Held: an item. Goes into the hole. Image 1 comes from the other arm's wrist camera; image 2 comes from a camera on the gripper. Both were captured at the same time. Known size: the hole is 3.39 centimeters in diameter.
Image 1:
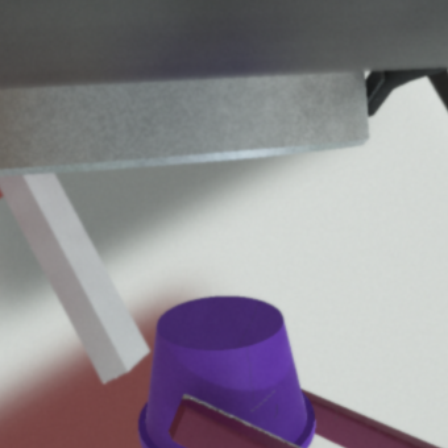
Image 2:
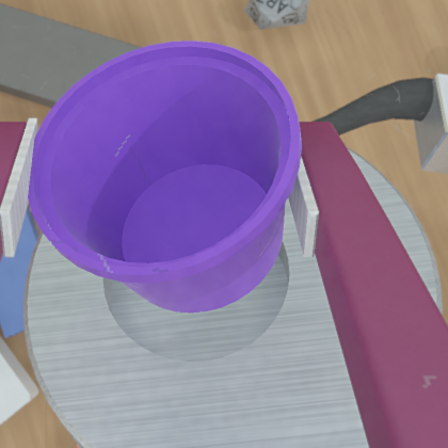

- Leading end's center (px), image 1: (220, 320)
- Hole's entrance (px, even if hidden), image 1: (159, 159)
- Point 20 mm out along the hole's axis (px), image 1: (167, 260)
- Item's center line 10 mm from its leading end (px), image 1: (223, 368)
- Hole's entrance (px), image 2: (195, 270)
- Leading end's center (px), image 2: (198, 233)
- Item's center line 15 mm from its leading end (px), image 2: (171, 176)
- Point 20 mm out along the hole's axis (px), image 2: (185, 215)
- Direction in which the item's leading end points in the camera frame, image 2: [0.27, 0.58, 0.77]
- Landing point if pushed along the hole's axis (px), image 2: (212, 320)
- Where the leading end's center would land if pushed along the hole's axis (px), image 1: (207, 155)
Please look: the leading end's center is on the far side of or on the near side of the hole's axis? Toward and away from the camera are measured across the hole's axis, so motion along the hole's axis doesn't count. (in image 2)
Near side
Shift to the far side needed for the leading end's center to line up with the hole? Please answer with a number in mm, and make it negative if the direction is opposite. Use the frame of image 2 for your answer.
10.0
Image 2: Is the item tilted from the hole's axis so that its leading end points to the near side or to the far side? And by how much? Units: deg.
3 deg to the near side
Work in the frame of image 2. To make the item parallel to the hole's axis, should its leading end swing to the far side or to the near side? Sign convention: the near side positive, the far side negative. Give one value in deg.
-3
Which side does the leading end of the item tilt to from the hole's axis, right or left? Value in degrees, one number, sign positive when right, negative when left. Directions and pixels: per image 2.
9
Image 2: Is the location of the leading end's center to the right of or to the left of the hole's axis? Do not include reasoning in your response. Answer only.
Right
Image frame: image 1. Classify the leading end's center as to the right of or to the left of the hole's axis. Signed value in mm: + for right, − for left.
9.3
